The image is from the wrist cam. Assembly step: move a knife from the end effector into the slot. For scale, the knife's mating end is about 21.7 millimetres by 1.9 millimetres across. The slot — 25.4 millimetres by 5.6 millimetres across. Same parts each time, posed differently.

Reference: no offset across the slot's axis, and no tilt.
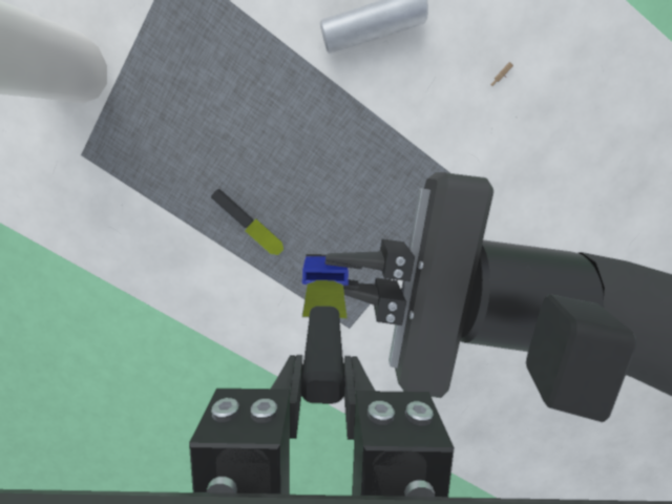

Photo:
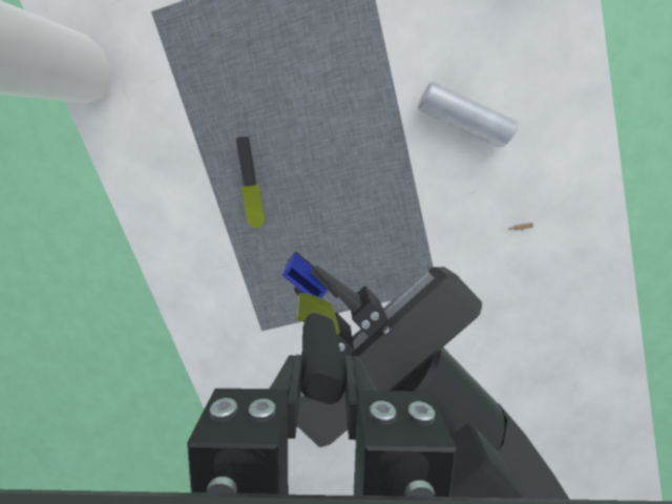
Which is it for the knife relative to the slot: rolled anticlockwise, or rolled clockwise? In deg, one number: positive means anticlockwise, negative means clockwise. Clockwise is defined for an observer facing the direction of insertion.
19.0

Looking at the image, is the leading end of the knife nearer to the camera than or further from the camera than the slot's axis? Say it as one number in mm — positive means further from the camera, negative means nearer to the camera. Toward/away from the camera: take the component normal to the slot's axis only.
6

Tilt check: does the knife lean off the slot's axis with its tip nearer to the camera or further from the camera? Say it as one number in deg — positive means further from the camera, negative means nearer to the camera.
4.3

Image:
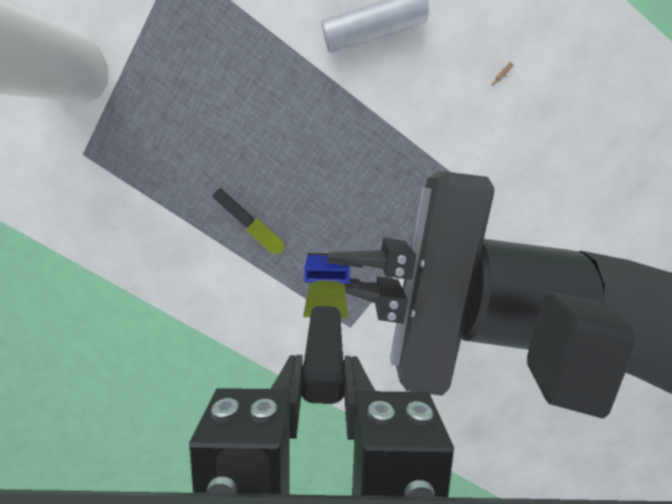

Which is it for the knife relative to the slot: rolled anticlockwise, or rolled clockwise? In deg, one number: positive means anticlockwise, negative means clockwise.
0.0

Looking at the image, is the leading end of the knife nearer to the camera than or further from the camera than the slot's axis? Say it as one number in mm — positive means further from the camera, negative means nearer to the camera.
1

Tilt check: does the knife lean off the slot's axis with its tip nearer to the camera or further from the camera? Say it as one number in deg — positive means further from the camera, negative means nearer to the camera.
0.0

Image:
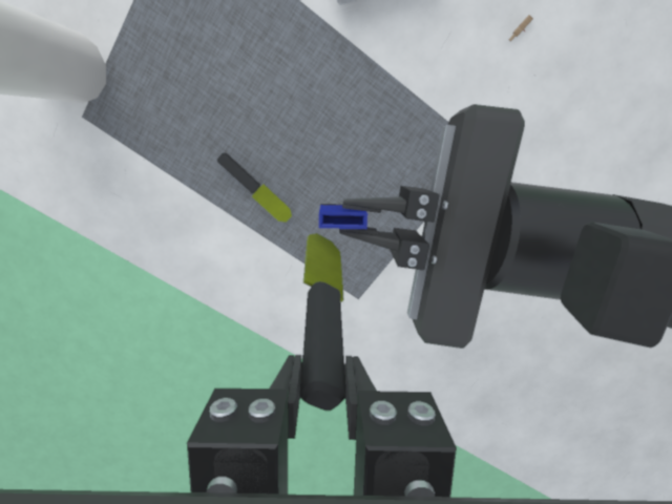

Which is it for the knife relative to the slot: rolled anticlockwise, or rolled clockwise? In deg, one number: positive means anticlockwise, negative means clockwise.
-31.2

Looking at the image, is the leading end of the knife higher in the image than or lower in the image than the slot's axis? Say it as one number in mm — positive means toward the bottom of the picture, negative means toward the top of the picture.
9

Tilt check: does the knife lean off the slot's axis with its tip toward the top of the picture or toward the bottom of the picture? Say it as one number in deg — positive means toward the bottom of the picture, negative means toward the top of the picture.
-16.6

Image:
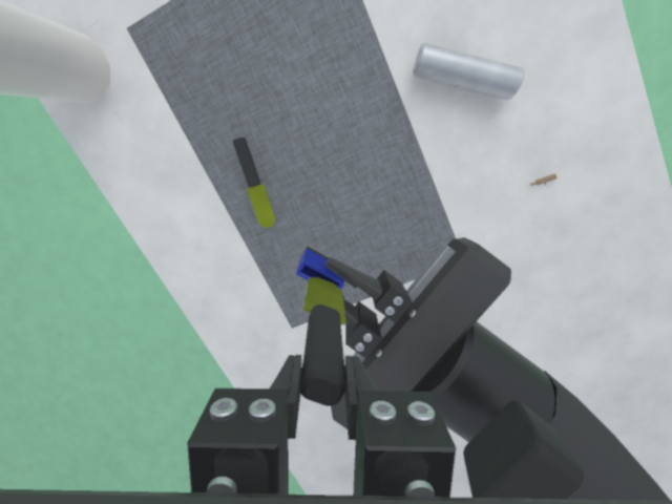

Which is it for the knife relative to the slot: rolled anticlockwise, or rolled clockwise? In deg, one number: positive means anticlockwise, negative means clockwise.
8.6

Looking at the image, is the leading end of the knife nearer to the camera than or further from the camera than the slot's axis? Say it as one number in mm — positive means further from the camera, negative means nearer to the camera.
1

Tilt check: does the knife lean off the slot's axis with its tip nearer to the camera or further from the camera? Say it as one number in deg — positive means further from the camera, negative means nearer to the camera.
0.0
